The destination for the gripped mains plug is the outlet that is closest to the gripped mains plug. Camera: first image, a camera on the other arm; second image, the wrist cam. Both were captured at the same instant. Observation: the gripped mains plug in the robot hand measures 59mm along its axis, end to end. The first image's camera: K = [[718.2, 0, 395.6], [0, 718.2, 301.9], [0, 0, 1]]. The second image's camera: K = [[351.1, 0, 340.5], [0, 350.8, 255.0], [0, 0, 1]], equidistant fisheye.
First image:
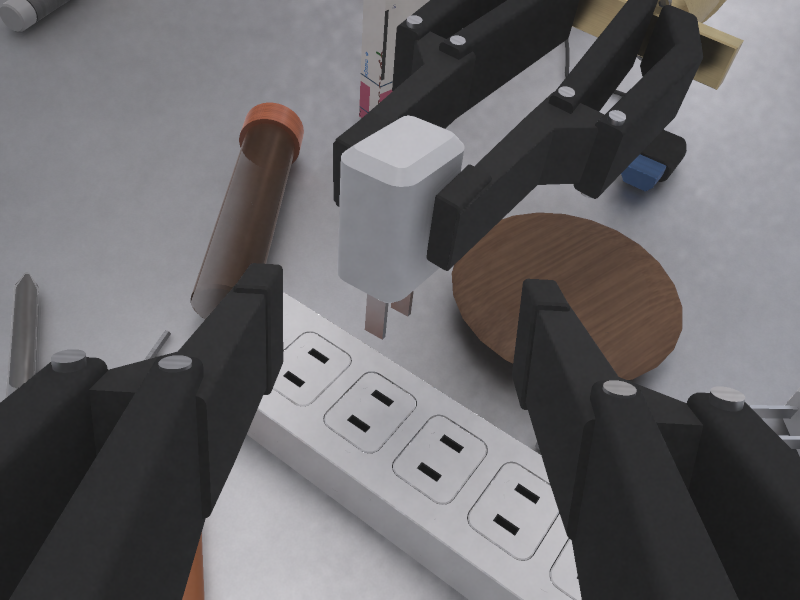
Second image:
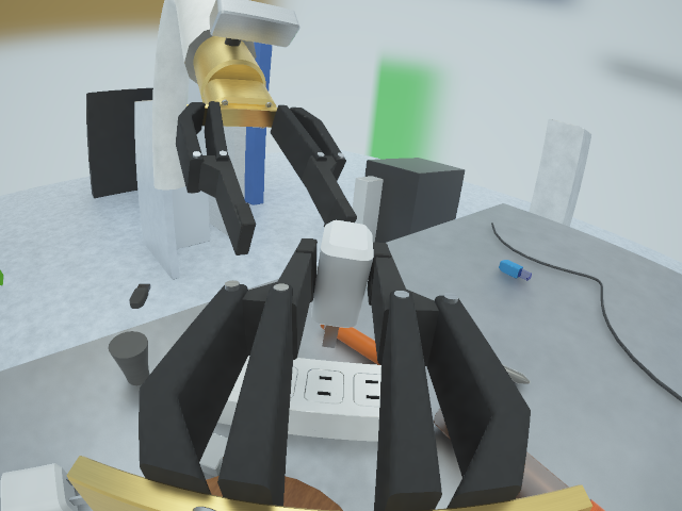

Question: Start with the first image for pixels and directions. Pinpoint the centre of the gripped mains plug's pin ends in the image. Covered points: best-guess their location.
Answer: (388, 322)
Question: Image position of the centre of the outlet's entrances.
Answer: (370, 410)
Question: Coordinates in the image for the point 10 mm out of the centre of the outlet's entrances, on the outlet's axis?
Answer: (372, 393)
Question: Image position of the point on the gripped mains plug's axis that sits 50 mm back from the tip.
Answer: (402, 174)
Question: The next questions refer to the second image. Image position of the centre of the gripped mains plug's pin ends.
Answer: (329, 338)
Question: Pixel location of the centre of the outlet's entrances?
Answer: (324, 385)
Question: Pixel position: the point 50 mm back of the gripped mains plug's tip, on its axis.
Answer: (345, 253)
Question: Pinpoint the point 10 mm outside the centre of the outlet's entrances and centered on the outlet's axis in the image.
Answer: (325, 373)
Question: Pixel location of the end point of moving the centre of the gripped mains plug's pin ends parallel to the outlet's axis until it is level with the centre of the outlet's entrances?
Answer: (324, 392)
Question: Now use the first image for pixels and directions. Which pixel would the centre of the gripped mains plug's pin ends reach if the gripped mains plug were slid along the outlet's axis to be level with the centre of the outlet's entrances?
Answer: (380, 400)
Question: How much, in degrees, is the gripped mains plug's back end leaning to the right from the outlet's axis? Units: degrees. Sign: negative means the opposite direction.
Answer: 0.0
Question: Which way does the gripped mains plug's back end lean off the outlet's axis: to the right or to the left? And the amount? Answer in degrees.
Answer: 0.0°
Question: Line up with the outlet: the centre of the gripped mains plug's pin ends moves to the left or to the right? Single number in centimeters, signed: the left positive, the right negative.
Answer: 0.29
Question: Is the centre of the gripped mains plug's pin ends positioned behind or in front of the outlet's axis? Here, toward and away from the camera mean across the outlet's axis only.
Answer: Behind
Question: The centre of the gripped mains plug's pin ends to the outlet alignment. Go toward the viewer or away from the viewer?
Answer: Toward
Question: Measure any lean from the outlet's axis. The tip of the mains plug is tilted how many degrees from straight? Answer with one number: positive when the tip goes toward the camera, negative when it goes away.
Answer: +7.1°
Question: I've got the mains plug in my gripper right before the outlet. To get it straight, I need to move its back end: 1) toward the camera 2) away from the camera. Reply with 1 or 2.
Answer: 1
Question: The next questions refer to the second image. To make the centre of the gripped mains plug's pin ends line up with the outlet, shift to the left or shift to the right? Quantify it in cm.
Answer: Right, 0.01 cm
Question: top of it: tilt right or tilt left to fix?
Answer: left
